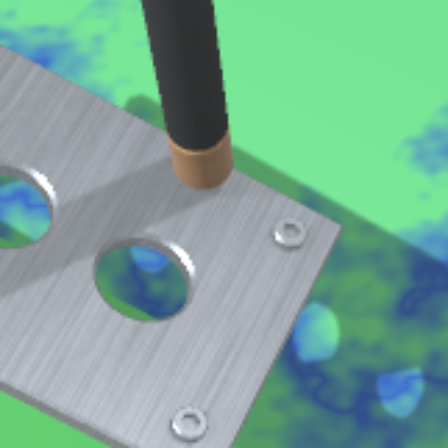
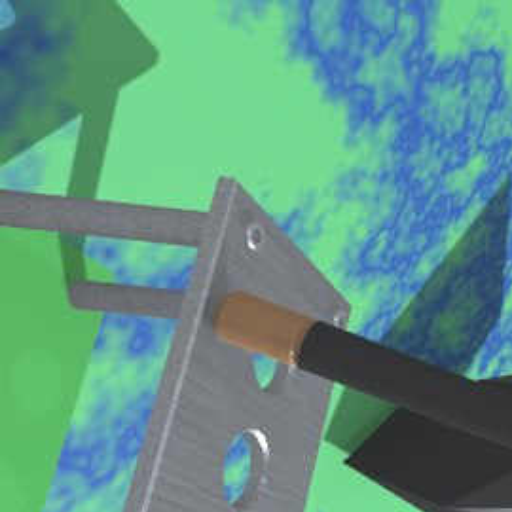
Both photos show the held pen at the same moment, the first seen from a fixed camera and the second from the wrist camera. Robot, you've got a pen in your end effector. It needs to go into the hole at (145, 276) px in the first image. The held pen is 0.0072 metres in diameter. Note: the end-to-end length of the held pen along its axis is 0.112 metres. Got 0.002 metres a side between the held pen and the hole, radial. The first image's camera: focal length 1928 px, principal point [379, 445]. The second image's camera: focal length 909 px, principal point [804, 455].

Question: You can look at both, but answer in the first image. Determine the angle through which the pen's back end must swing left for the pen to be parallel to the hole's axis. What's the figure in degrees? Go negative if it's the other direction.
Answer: -14
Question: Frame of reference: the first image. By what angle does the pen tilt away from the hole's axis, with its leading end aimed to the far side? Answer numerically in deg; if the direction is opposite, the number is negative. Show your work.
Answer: Leading end at [204, 166]
30 mm back along its center line: [183, 40]
If it were straight, that would be at [270, 11]
The difference has a component of 50.9 px to the near side
At about 7.28 px/mm, that's 50.9 / 7.28 = 7.0 mm
Its back end leans asin(7.0 / 30) = 13° that way, so its leading end points to the far side
Answer: +13
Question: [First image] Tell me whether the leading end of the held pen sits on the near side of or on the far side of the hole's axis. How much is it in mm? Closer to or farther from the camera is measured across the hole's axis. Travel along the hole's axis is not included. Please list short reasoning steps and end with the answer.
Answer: The first image: leading end at [204, 166], hole at [145, 276]
The second image: leading end at [223, 311], hole at [275, 355]
Let g be the gap along the axis, d the offset away from the first image's camera, and s the offset to the right in the first image
s ≈ 1.3 mm
In the first image it looks 14.9 mm out along the axis: 0.54 g + 0.84 d = 14.9
In the second image it looks -6.4 mm out along the axis: 0.89 g - 0.44 d + 0.1 s = -6.4
Solving: g = 1.1 mm, d = 17.0 mm
Answer: 17.0 mm to the far side
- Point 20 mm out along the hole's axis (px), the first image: [184, 182]
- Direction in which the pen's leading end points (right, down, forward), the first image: [-0.02, 0.30, 0.95]
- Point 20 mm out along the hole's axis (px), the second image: [410, 369]
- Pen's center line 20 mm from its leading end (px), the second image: [375, 369]
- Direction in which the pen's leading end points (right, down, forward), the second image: [-0.90, -0.36, -0.25]
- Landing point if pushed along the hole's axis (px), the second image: [215, 310]
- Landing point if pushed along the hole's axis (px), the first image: [202, 170]
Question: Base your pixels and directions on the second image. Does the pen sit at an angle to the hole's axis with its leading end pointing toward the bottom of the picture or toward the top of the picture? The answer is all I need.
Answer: Up
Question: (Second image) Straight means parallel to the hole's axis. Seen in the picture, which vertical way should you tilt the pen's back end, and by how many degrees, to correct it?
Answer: Up, 17°
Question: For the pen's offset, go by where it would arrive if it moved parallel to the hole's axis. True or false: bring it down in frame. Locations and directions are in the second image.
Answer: True
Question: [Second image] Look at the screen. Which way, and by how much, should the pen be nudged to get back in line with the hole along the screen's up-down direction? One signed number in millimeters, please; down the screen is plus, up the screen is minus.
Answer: +5.5 mm
